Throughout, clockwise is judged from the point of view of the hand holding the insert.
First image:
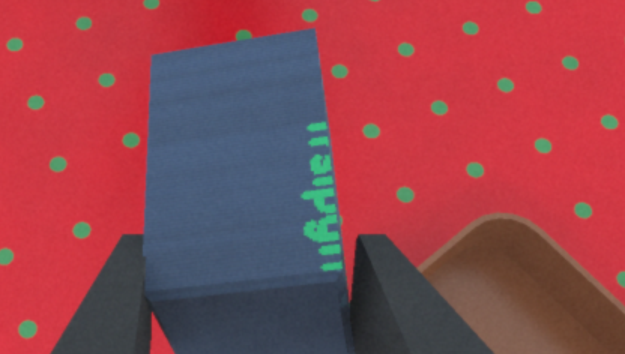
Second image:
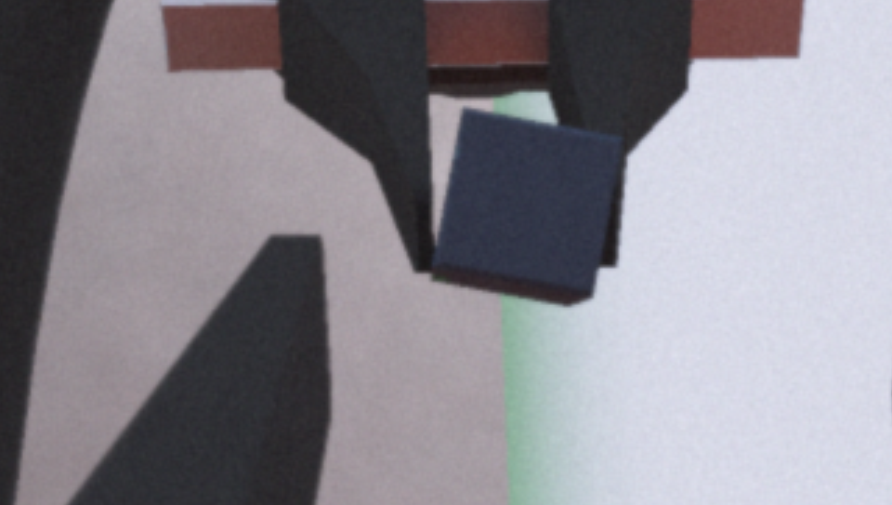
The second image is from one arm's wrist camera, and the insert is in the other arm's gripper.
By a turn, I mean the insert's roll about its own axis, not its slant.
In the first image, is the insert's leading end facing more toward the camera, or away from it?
away
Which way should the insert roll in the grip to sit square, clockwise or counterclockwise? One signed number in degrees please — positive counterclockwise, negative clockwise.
-12
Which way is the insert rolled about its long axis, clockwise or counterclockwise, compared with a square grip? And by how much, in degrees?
12° counterclockwise
